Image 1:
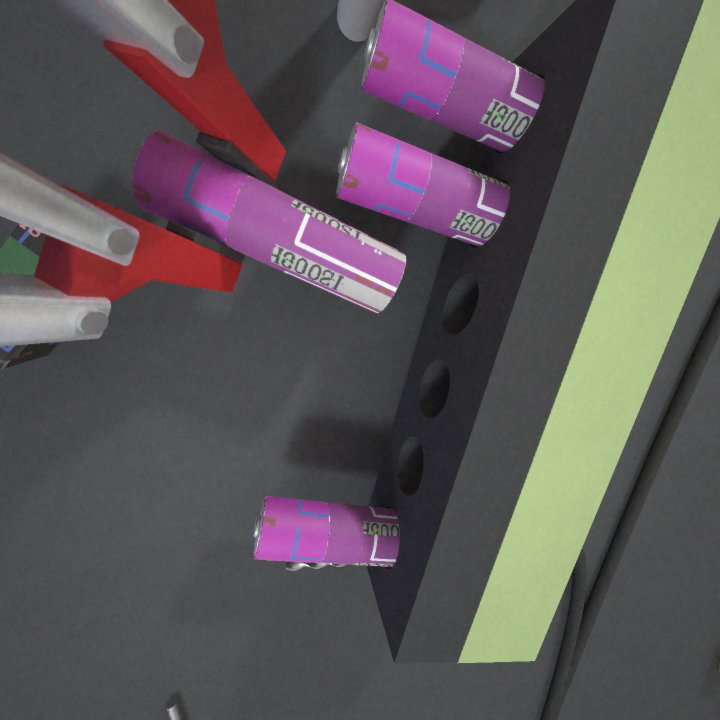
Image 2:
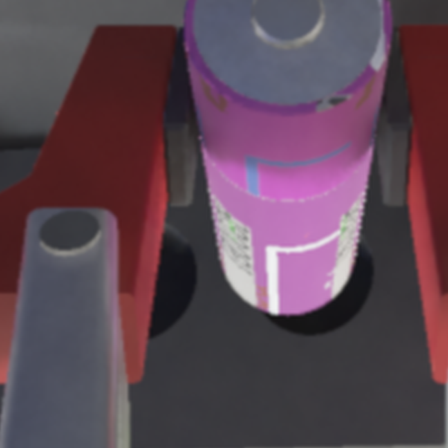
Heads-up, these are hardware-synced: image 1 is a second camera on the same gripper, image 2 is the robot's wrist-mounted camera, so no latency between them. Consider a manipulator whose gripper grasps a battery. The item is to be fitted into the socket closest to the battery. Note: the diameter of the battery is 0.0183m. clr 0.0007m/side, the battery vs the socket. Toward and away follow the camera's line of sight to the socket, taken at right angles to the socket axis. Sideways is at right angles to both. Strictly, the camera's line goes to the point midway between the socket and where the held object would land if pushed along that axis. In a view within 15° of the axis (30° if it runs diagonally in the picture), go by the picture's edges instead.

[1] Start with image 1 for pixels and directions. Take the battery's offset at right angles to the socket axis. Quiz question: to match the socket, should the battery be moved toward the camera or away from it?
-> Away from it
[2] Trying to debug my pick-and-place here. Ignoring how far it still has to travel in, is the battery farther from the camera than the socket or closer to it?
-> Closer
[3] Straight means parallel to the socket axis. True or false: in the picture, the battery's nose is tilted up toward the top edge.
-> False
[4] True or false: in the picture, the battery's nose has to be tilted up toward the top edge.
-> True
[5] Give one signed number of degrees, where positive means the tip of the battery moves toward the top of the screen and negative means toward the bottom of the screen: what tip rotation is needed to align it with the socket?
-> 8.8
